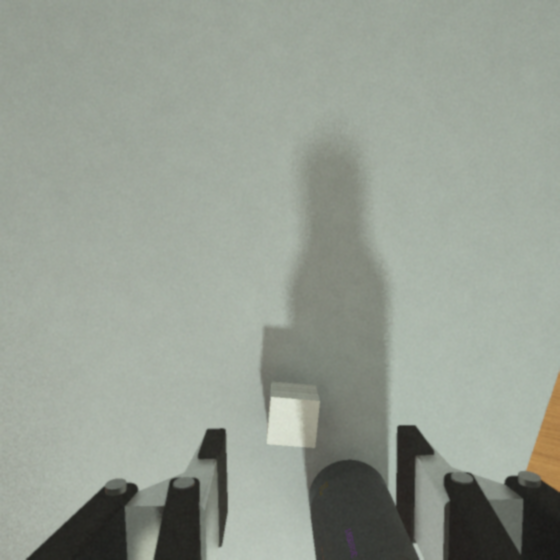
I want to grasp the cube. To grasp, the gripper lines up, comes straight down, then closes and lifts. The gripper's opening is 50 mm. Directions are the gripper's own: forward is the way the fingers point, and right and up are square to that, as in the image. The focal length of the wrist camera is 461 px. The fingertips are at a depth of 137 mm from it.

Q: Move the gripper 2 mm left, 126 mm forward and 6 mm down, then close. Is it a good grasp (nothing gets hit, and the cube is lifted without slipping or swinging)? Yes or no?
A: No
